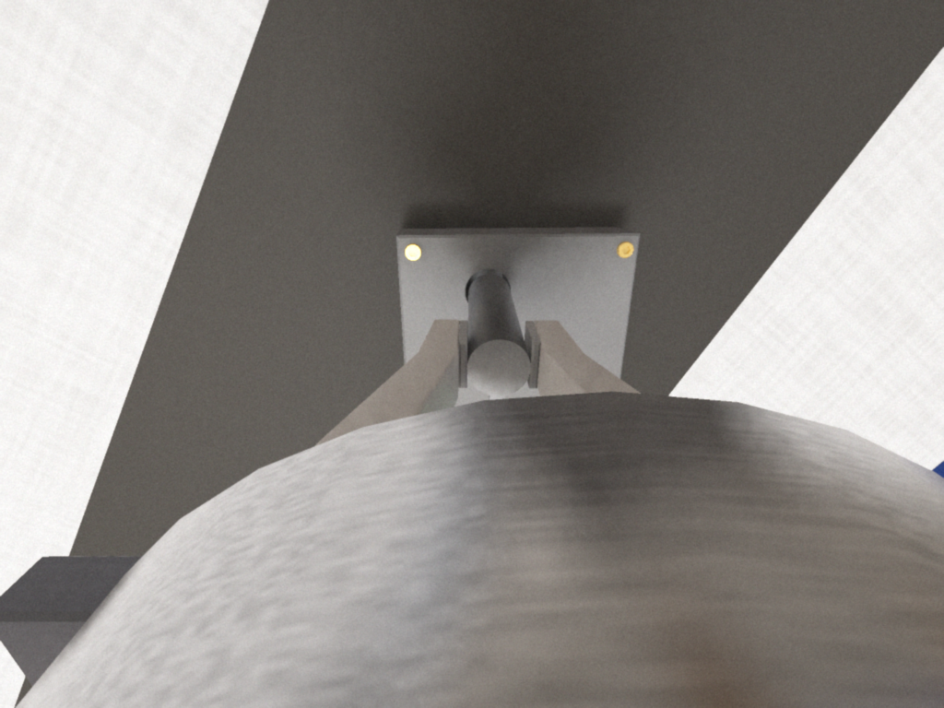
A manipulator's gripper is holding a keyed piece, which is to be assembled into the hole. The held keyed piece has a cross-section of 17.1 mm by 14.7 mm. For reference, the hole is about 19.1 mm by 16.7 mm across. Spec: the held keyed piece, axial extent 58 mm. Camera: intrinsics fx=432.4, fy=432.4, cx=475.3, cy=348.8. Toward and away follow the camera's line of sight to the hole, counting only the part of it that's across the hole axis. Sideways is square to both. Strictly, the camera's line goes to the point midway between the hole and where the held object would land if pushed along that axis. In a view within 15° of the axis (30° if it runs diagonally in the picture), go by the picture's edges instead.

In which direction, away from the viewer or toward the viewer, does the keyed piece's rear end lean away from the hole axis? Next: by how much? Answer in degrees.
Away, 1 degree
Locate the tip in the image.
(489, 294)
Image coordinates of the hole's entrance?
(487, 291)
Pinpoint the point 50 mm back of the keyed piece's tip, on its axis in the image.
(497, 354)
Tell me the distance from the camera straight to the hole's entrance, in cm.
15.8 cm
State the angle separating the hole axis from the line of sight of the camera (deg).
15 degrees
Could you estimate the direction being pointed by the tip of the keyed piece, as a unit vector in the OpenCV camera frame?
[-0.01, -0.42, 0.91]
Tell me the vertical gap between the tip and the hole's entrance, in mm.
4.3 mm
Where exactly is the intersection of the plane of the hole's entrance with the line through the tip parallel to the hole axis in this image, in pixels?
(488, 291)
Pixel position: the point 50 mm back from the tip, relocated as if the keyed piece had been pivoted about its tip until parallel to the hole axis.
(513, 343)
